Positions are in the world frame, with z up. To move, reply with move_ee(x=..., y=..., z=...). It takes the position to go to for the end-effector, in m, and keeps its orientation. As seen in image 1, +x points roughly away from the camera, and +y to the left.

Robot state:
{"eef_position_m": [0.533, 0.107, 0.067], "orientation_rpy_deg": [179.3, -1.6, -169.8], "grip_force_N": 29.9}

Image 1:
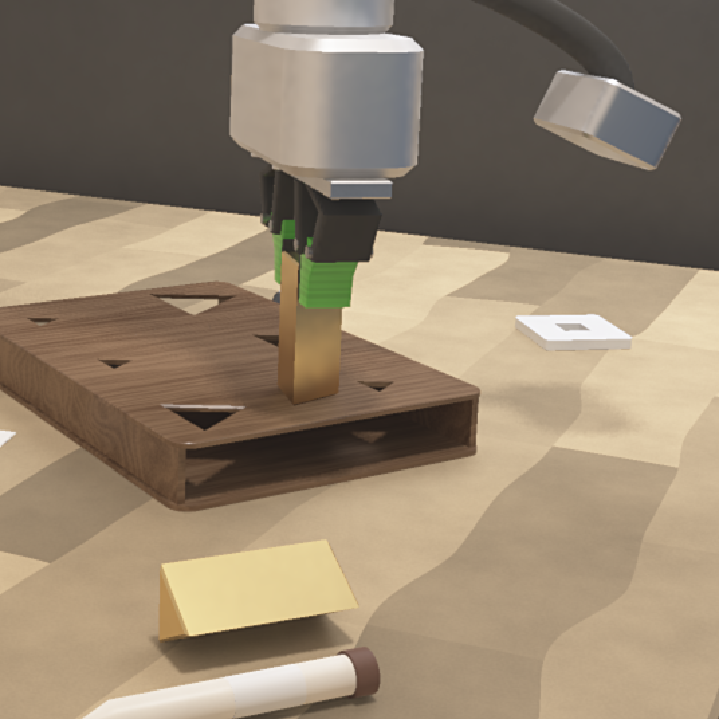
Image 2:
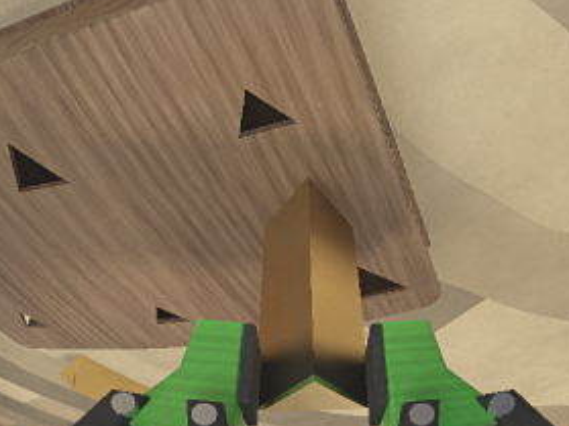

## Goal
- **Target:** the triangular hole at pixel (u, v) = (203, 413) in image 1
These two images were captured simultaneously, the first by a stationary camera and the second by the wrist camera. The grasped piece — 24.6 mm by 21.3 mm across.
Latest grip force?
29.9 N

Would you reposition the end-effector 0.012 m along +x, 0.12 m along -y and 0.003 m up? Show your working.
Now at [0.533, 0.107, 0.067]
Move by [0.012, -0.120, 0.003]
x: 0.533 + 0.012 = 0.545
y: 0.107 - 0.120 = -0.013
z: 0.067 + 0.003 = 0.070
=> move_ee(x=0.545, y=-0.013, z=0.070)
